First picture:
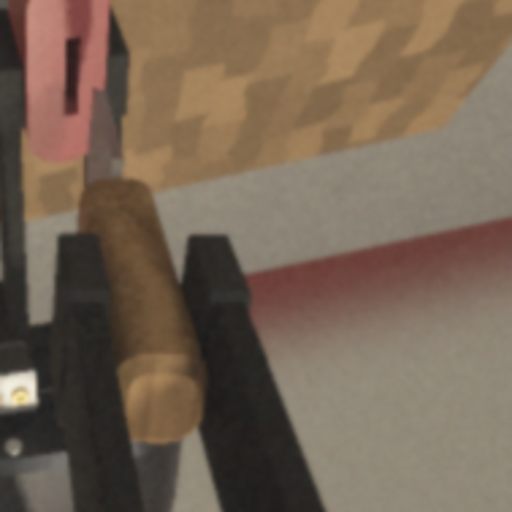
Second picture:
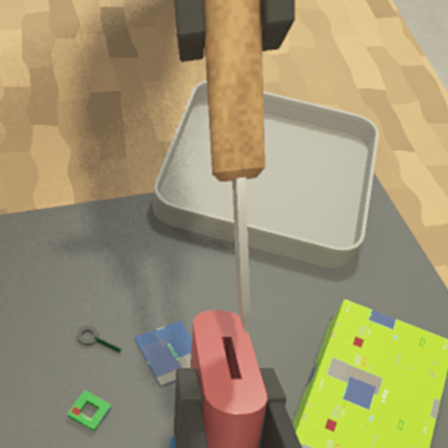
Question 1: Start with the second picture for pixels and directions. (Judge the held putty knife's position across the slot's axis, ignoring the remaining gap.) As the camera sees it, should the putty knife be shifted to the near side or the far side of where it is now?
the far side
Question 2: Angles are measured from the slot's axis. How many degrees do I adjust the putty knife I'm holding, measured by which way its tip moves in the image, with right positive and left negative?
-10°
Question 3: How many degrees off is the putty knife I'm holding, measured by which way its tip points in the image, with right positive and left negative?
10°
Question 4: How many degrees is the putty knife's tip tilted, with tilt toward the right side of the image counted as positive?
10°
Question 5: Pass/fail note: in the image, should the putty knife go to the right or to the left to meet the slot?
To the left
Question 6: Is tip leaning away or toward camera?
toward
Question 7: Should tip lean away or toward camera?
away
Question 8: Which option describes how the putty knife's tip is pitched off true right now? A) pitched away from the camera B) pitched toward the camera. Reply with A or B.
B
